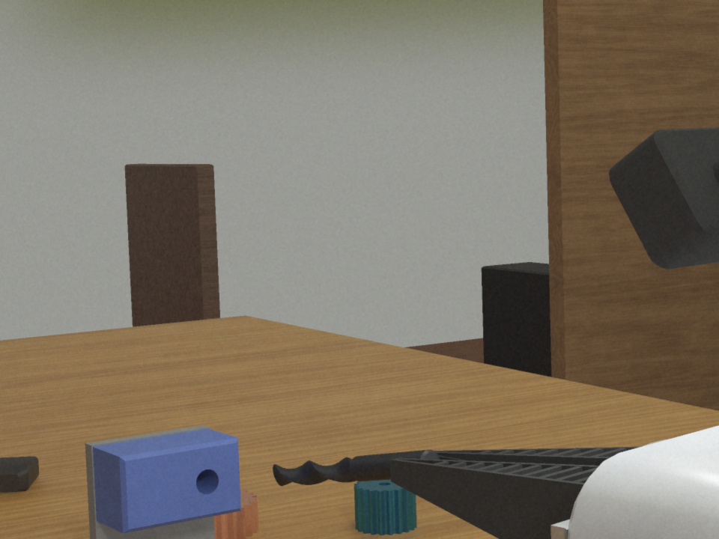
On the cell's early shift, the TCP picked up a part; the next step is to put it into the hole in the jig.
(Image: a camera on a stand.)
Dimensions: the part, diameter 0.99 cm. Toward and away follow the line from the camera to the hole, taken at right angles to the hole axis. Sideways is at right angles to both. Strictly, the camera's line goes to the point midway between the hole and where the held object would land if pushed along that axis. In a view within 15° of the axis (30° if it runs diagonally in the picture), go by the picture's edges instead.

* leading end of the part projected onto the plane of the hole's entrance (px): [269, 472]
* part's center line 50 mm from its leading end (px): [352, 469]
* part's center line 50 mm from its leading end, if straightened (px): [345, 497]
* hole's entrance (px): [207, 481]
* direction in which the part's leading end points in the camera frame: [-0.61, 0.15, 0.77]
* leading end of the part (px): [278, 475]
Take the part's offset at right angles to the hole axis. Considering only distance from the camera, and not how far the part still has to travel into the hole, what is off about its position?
It is too far from the camera
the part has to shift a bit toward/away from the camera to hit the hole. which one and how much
toward, 26 mm
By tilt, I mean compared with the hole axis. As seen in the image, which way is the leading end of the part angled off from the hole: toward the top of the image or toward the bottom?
bottom
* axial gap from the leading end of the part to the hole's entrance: 7 mm
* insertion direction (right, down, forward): [-0.56, -0.06, 0.83]
